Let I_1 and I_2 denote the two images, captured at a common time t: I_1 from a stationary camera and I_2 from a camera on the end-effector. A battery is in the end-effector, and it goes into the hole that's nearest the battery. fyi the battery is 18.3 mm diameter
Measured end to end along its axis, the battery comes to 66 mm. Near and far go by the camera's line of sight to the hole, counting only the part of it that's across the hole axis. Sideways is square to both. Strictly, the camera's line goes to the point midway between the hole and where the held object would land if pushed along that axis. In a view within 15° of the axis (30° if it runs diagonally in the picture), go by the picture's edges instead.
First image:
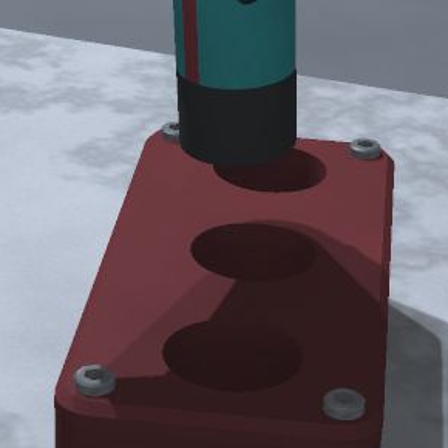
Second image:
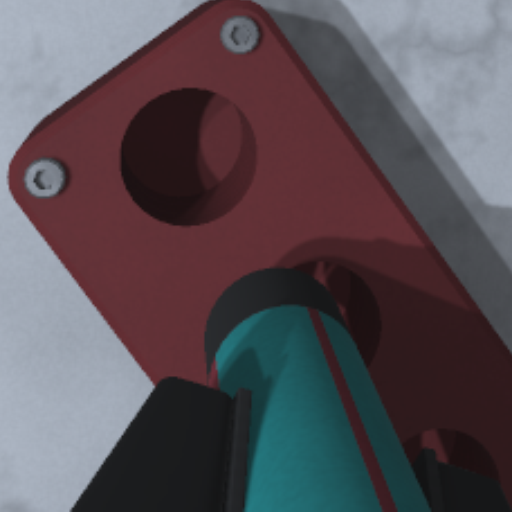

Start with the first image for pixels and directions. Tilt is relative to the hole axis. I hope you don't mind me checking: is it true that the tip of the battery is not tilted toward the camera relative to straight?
Yes

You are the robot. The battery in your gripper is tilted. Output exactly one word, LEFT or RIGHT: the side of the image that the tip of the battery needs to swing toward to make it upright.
LEFT

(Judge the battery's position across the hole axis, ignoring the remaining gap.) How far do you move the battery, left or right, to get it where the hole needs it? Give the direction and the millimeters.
3.4 mm right

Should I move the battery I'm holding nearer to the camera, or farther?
I should move it nearer.

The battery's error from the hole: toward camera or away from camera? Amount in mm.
Away from camera, 8.8 mm.

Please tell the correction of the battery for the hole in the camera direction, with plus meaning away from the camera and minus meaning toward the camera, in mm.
-8.8 mm
